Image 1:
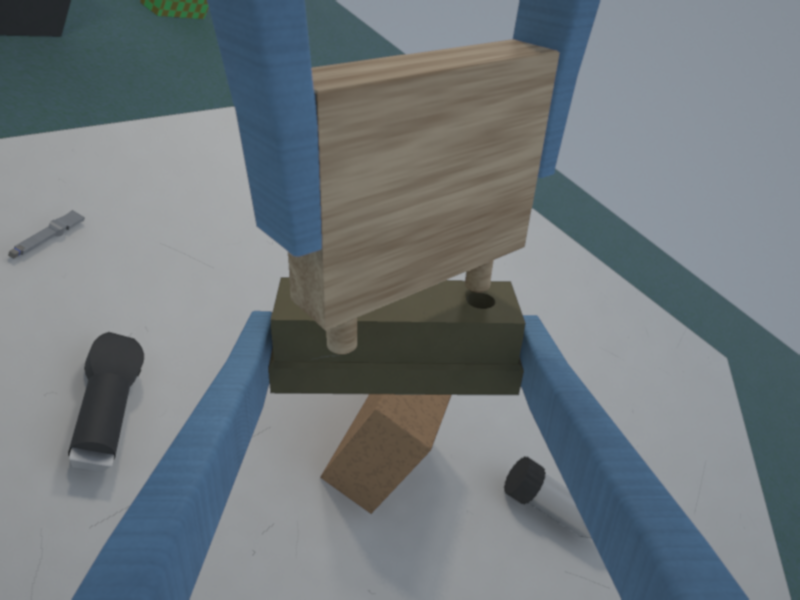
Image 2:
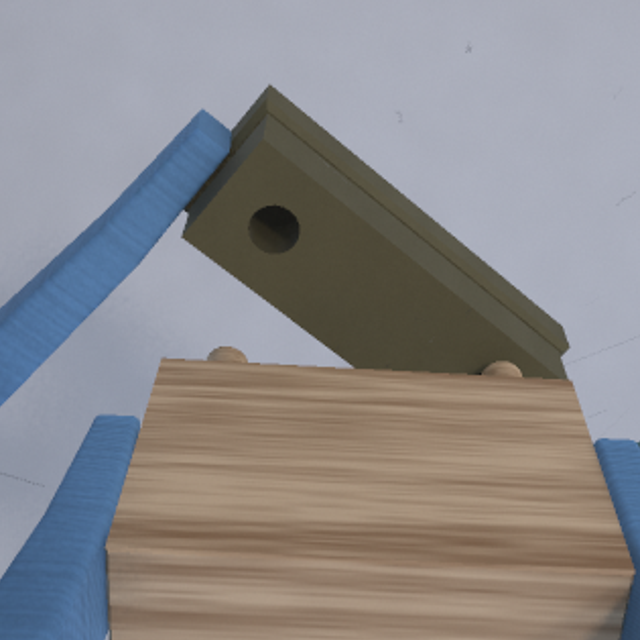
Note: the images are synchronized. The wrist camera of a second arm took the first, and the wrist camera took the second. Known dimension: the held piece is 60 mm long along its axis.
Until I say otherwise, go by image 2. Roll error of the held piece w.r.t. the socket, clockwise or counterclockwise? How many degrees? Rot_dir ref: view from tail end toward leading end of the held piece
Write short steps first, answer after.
Across its leading end, its midline runs from (206, 362) to (521, 379)
Matched to the socket, that would run from (239, 276) to (480, 458)
So it's rolled about 37° counterclockwise
Answer: 37° counterclockwise

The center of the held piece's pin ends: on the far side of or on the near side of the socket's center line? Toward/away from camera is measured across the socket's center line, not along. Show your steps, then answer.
Image 2: leading end at (364, 371), socket at (383, 315)
Image 1: leading end at (414, 314), socket at (398, 299)
Let g be the gap along the axis, d the offset away from image 2's camera, and s the offset to the right in image 2
s ≈ -3.3 mm
In image 2 it looks 8.7 mm out along the axis: 0.42 g + 0.91 d + 0.02 s = 8.7
In image 1 it looks -3.5 mm out along the axis: 0.83 g - 0.38 d + 0.4 s = -3.5
Solving: g = 1.5 mm, d = 9.0 mm
Answer: Far side

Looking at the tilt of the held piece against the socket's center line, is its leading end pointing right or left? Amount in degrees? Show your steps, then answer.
Leading end at (364, 371)
50 mm back along its center line: (368, 557)
If it were straight, that would be at (370, 556)
The difference has a component of 2.4 px left
At about 8.1 px/mm, that's 2.4 / 8.1 = 0.3 mm
Its tail end leans asin(0.3 / 50) = 0° that way
Answer: 0°

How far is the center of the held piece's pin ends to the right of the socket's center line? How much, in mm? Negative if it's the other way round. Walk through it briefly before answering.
Leading end at (364, 371), socket at (383, 315)
Gap along the axis ≈ 1.5 mm
Pushed straight in, it lands at (364, 367)
Its miss has a component of 20.9 px left
Scale that way ≈ 6.33 px/mm
Offset = 20.9 / 6.33 = 3.3 mm
Answer: -3.3
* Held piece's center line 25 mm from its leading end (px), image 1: (420, 223)
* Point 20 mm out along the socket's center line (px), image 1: (401, 230)
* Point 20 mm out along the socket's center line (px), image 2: (387, 373)
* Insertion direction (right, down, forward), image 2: [-0.03, -0.47, 0.88]
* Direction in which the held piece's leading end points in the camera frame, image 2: [-0.02, -0.48, 0.88]
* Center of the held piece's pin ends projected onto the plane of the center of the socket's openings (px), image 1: (414, 319)

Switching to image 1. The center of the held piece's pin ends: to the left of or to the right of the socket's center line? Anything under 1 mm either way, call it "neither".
Right

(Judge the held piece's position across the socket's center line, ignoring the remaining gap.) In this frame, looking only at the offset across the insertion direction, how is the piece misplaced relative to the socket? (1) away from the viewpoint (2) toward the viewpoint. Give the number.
2

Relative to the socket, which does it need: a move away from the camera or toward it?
away
